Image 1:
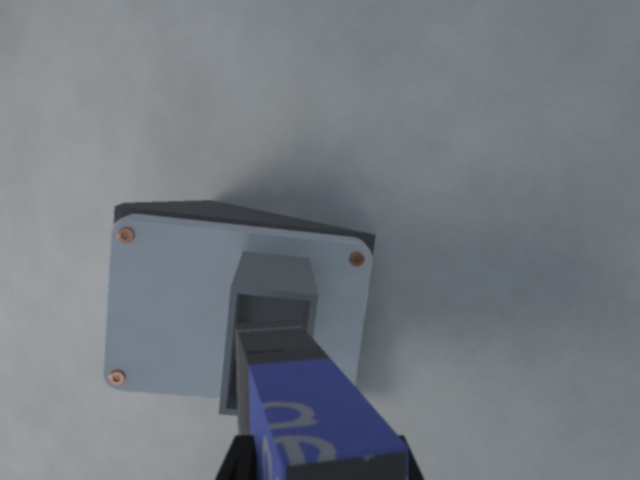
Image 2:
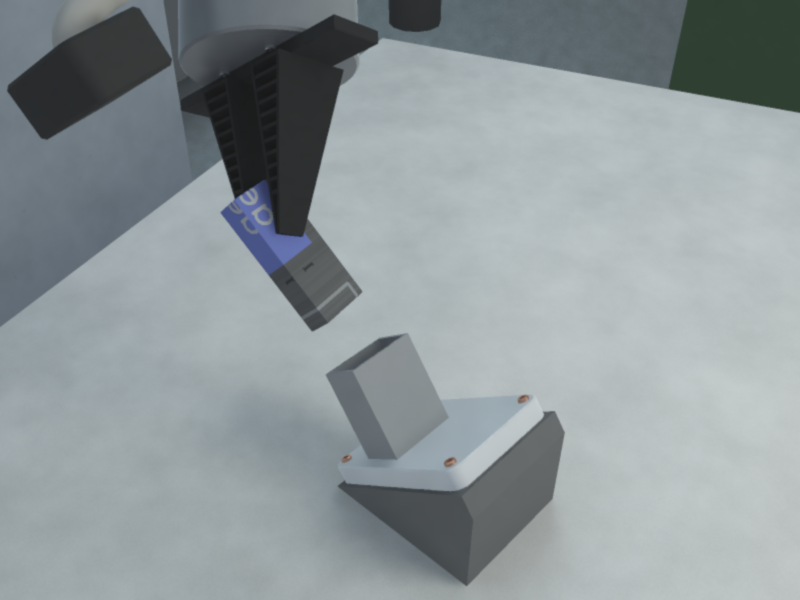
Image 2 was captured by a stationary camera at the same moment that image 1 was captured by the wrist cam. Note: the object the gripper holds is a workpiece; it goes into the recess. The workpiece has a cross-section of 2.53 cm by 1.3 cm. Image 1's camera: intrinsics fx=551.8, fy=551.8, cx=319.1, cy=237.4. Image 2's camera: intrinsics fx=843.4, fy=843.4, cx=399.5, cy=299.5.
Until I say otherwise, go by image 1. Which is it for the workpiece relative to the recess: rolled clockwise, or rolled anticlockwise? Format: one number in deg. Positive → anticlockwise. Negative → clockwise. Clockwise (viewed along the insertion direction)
7.0
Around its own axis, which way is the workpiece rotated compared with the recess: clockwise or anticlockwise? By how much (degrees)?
7.0° anticlockwise
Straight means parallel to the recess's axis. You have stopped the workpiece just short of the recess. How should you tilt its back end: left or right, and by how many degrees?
Left, 8.4°
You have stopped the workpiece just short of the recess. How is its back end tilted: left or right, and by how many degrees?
Right, 8.4°
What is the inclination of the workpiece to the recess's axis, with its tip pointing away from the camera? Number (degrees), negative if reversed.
7.2
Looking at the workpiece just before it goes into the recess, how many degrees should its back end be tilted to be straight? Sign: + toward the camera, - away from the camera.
-7.2°
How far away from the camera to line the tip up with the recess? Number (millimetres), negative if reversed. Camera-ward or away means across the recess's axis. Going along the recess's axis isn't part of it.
3.7
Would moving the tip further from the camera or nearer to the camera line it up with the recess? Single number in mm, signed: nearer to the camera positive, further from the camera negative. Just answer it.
-3.7
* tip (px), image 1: (267, 380)
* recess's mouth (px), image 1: (267, 355)
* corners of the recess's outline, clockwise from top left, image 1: (237, 293), (310, 300), (297, 414), (225, 408)
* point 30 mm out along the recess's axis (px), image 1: (264, 413)
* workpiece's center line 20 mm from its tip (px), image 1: (281, 415)
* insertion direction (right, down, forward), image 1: [-0.07, -0.18, 0.98]
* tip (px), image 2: (337, 311)
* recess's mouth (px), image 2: (366, 353)
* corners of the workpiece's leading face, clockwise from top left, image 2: (312, 332), (346, 301), (363, 292), (328, 323)
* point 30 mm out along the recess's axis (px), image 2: (336, 293)
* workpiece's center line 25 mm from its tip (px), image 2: (302, 265)
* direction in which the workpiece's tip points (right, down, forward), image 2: [0.59, 0.79, 0.14]
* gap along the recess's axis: 22.6 mm
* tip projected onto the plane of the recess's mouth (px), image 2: (360, 357)
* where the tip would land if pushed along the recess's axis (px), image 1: (269, 341)
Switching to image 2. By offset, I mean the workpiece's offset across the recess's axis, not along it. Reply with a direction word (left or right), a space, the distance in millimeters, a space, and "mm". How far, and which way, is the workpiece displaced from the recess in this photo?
left 3.1 mm
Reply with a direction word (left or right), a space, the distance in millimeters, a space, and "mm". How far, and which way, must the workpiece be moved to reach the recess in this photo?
right 3.1 mm
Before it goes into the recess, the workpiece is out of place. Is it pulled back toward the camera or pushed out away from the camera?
Pulled back
